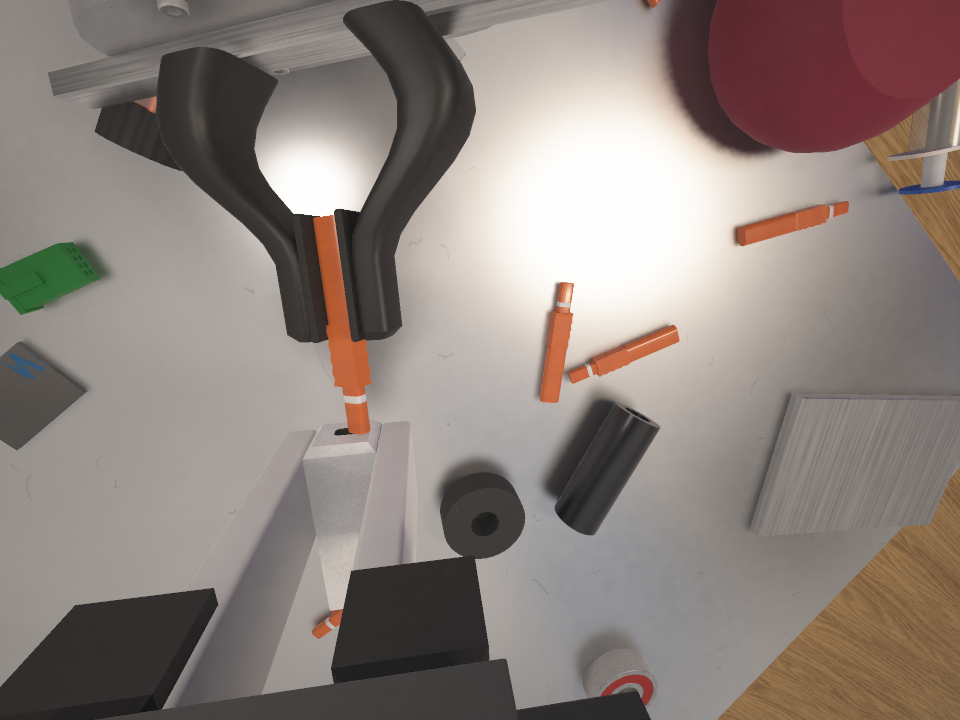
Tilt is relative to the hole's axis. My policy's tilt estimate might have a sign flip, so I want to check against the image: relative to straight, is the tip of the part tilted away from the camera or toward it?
The tip is tilted toward the camera.

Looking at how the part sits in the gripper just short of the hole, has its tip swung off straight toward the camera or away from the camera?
Its tip has swung 4.9° toward the camera.

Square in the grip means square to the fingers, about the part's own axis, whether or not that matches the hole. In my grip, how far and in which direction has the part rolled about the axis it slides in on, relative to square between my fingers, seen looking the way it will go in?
14.3° clockwise

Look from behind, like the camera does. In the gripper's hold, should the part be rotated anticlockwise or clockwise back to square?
It should be rotated anticlockwise by 14.3 degrees.

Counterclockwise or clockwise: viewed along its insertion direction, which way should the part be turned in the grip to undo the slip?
It should be turned counterclockwise in the grip.

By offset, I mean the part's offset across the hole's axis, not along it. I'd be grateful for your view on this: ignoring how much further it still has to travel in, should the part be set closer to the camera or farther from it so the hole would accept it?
farther

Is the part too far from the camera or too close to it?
Too close to the camera, by 2 mm.

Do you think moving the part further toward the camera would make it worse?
Yes

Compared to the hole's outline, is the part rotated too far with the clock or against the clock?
with

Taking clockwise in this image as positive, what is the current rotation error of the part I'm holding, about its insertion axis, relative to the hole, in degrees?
+35.0°

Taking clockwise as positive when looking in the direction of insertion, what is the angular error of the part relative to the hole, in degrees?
35.0°

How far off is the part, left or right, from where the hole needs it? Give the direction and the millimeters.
3 mm right

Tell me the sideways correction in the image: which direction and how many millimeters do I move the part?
Left, 3 mm

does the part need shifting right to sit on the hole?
no
